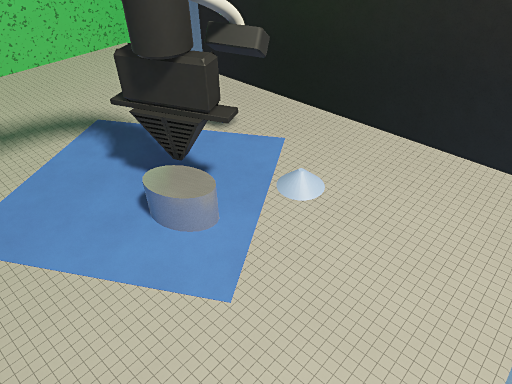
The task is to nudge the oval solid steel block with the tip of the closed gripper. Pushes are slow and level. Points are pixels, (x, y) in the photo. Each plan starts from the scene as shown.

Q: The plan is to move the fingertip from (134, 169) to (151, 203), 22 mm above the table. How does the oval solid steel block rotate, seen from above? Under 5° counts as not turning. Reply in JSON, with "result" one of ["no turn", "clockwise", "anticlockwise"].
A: {"result": "anticlockwise"}

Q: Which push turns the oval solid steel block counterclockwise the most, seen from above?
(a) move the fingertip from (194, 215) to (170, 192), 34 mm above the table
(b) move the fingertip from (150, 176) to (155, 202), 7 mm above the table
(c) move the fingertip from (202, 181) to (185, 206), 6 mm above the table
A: (b)

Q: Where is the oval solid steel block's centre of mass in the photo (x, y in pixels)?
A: (181, 197)

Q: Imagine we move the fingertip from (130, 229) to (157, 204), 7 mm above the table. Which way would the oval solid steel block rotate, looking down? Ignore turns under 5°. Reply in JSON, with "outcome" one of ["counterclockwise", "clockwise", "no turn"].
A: {"outcome": "clockwise"}

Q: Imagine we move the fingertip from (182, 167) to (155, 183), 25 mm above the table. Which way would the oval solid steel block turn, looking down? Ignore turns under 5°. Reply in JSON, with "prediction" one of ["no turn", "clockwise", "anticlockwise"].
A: {"prediction": "anticlockwise"}

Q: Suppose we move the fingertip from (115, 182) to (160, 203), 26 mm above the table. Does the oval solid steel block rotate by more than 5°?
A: Yes
